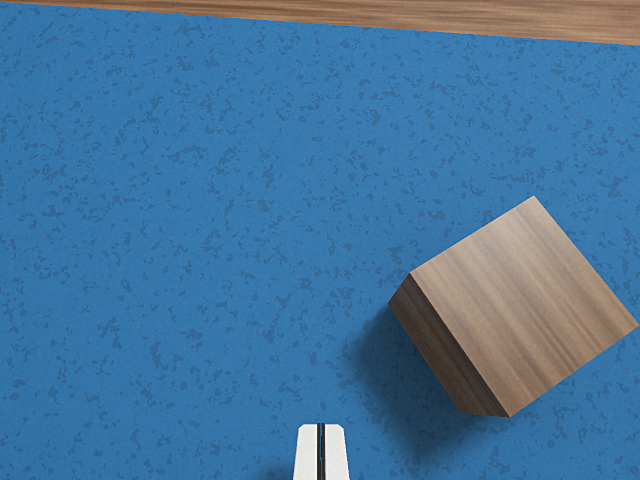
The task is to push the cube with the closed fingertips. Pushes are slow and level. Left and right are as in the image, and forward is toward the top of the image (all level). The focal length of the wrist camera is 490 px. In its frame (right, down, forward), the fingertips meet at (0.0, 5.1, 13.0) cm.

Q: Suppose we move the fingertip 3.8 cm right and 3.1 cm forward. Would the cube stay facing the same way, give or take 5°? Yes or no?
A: No
